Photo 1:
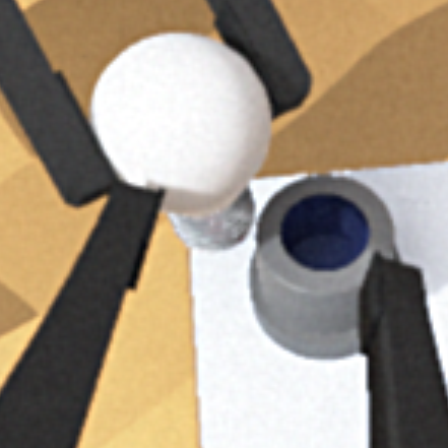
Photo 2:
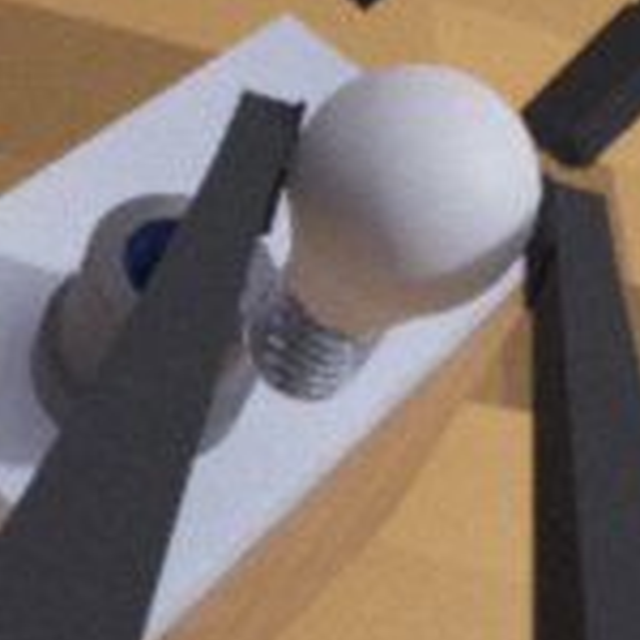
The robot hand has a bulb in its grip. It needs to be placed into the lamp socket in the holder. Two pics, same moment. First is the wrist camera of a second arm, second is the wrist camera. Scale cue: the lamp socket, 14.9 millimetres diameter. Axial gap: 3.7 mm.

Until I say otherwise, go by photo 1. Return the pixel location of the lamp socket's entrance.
(324, 231)
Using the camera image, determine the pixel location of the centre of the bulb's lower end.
(215, 217)
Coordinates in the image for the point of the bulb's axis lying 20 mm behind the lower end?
(193, 158)
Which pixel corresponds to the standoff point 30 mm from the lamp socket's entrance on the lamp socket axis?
(322, 130)
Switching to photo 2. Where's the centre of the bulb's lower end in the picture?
(296, 353)
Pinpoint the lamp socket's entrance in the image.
(185, 266)
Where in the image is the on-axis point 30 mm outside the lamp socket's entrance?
(260, 90)
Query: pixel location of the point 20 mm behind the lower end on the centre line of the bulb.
(371, 248)
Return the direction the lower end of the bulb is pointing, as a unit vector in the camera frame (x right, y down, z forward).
[-0.48, 0.63, 0.61]
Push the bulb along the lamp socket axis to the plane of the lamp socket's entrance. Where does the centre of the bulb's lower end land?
(286, 372)
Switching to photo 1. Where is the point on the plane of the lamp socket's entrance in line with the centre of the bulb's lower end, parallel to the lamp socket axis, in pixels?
(217, 228)
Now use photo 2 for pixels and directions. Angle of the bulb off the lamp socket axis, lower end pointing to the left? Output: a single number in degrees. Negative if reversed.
6
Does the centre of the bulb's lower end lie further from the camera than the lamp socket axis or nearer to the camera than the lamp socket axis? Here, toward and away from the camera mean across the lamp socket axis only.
nearer
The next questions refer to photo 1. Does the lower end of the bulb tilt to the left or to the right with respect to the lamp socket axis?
right
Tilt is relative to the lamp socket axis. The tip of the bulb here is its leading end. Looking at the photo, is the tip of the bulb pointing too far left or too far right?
It's pointing too far right.
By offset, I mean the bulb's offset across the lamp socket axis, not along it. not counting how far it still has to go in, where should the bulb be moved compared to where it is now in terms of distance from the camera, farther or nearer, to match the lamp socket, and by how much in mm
nearer, 2.4 mm
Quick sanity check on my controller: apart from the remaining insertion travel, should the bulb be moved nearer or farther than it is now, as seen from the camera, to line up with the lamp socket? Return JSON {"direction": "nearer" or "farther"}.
{"direction": "nearer"}
